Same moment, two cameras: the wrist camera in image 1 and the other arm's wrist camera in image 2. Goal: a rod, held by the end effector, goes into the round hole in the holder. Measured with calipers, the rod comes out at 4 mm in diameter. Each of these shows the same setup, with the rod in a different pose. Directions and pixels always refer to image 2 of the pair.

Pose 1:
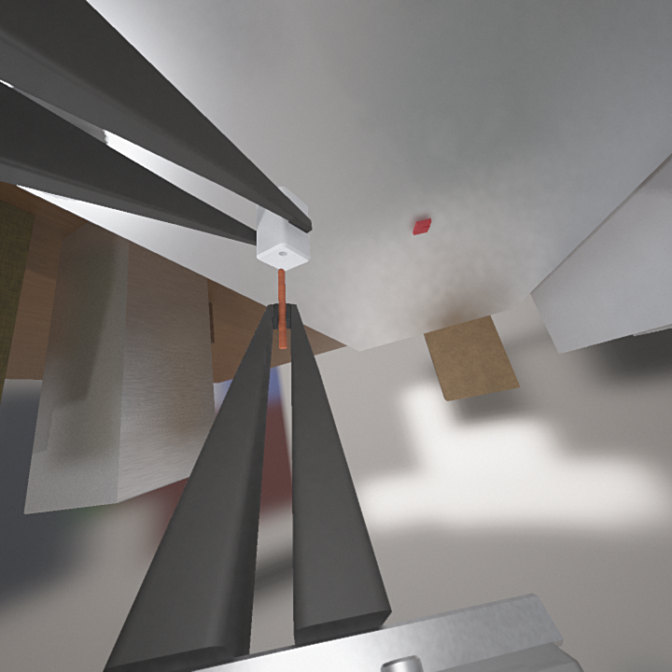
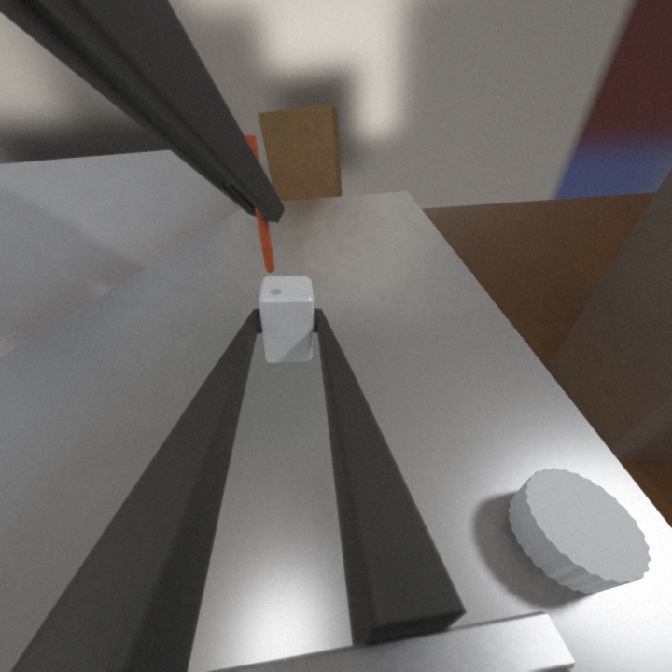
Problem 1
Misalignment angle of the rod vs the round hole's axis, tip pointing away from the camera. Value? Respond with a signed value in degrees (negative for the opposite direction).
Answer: 3

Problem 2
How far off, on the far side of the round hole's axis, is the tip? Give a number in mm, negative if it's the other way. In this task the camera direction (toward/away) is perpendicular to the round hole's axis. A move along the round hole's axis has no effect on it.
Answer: -2.9

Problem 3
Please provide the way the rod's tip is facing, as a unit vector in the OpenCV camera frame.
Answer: [-0.02, 0.76, 0.65]

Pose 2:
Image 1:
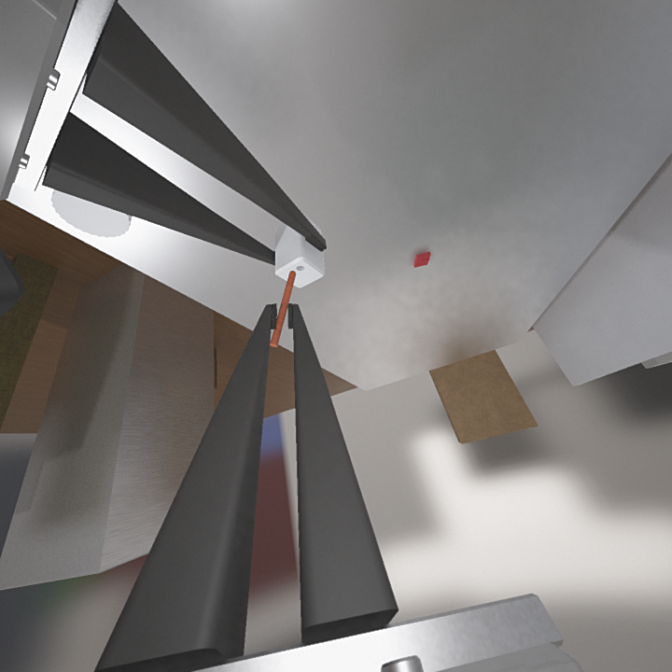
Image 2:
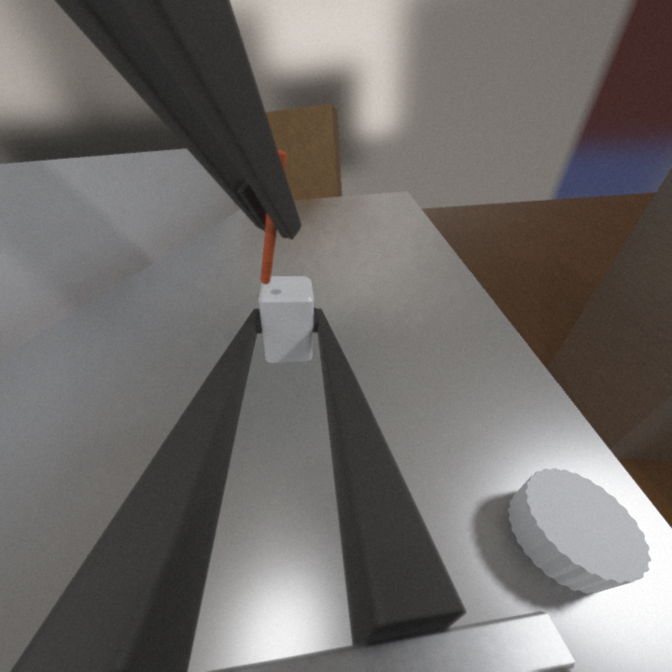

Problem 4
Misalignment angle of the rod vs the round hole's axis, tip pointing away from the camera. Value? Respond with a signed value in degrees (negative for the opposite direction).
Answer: 10

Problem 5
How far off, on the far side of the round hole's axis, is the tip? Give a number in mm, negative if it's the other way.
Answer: -10.0

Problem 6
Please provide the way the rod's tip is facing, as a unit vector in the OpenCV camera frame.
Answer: [-0.27, 0.69, 0.68]

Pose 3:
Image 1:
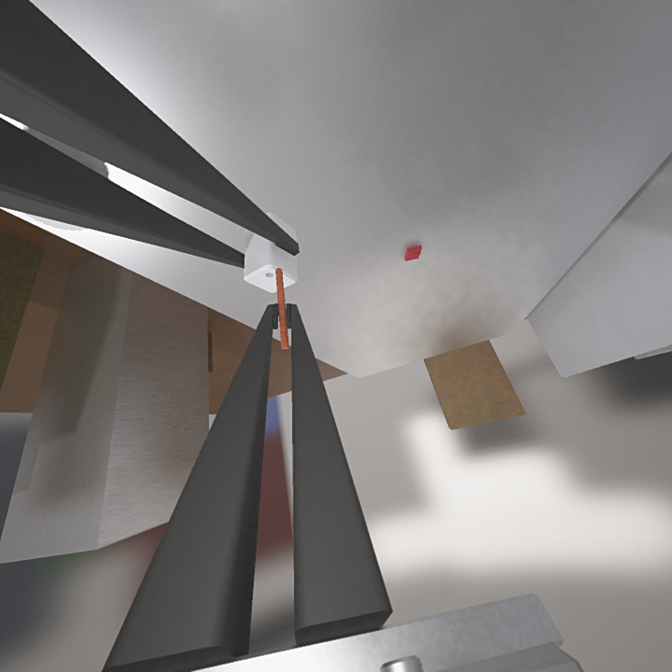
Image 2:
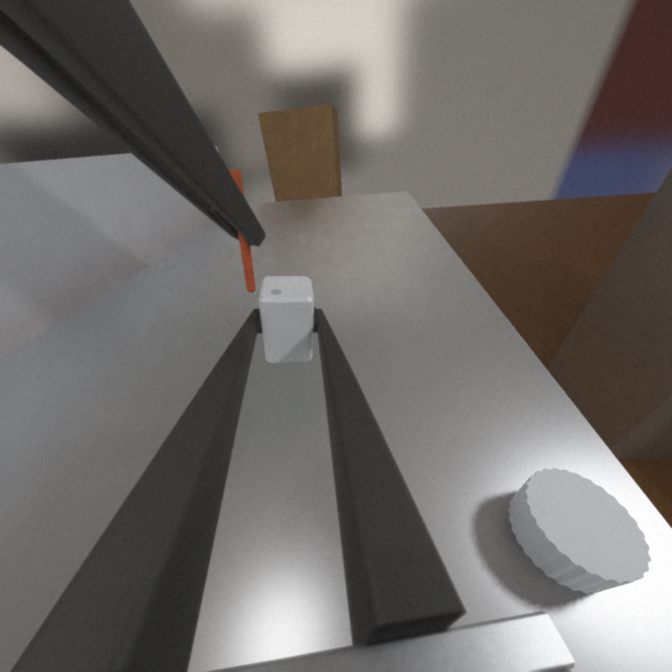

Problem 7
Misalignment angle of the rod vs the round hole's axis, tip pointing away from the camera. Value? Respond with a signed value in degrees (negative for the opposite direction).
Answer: -4

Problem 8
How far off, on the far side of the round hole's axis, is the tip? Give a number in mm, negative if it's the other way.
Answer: -1.6

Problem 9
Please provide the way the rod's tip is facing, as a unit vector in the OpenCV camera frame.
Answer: [-0.05, 0.84, 0.54]

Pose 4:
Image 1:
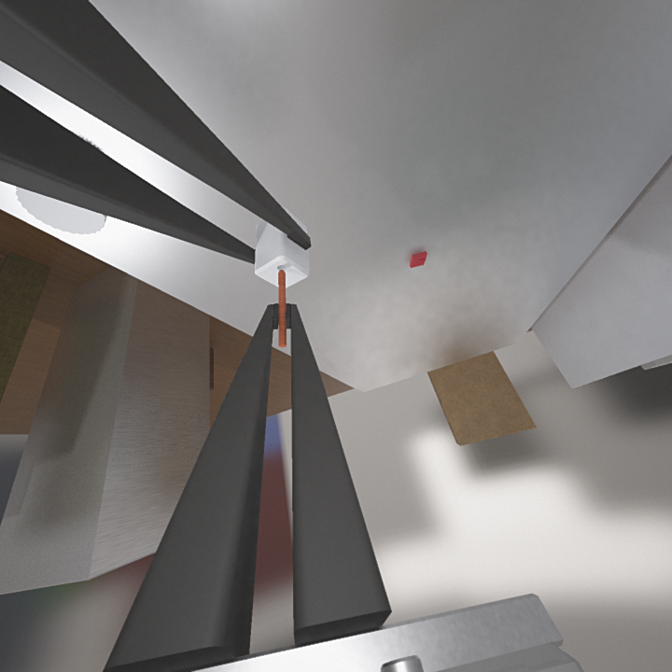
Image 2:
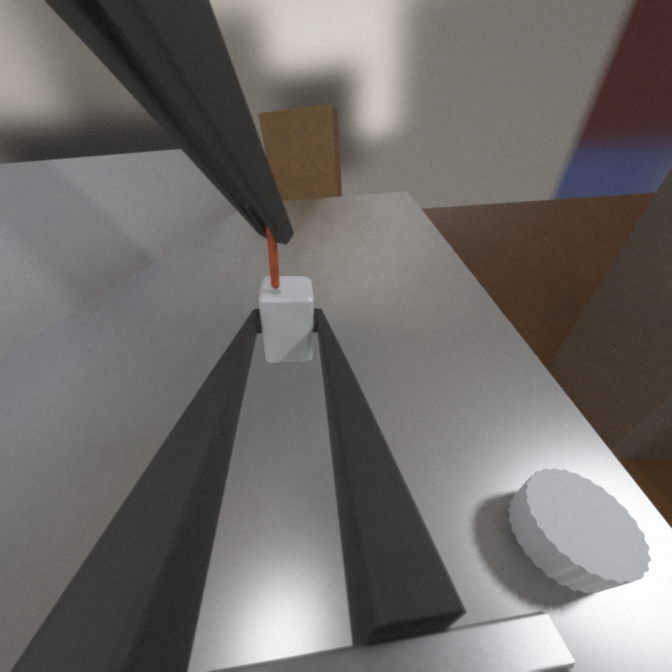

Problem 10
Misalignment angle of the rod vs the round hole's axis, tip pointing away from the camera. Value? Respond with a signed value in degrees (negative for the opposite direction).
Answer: 0

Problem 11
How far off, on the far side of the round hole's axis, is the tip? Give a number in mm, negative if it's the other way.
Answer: 0.0

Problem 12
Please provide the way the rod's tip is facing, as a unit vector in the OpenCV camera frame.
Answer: [-0.07, 0.80, 0.60]

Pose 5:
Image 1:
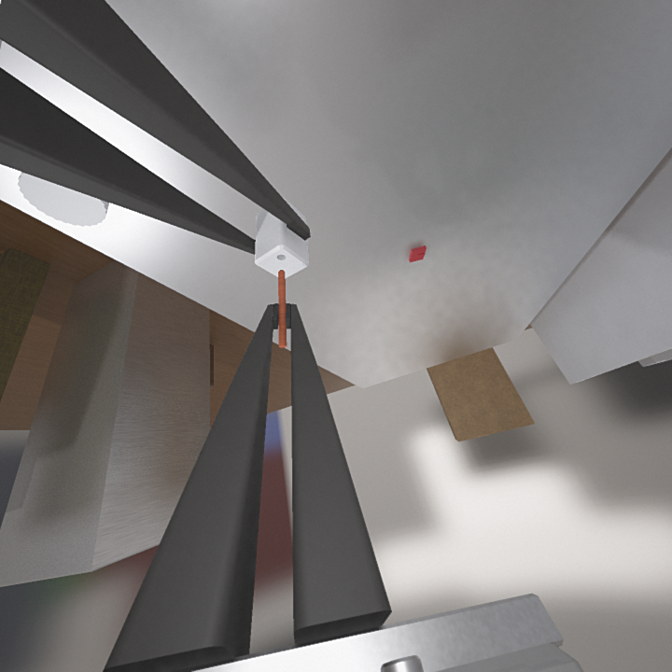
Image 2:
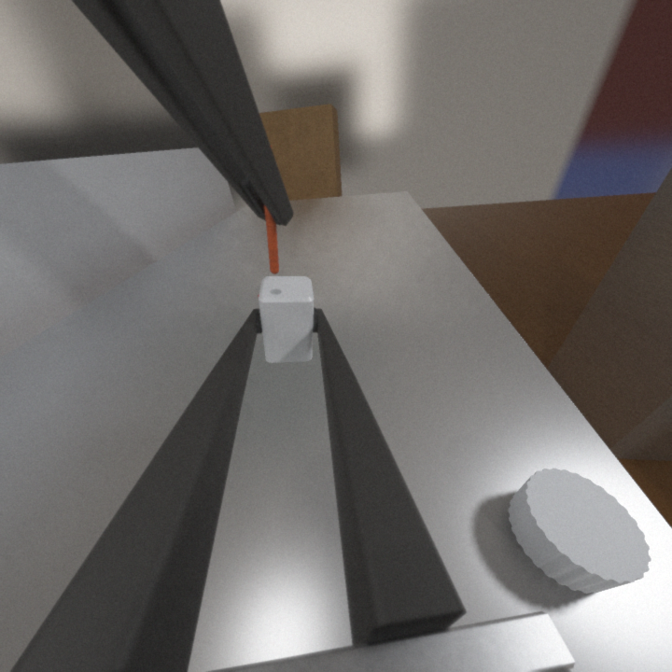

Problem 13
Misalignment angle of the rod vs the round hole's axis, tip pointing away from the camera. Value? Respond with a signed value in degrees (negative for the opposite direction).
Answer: 0

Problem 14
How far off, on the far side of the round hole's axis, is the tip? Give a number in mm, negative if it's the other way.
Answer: 0.2

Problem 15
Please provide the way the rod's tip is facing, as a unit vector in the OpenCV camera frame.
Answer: [-0.07, 0.80, 0.60]
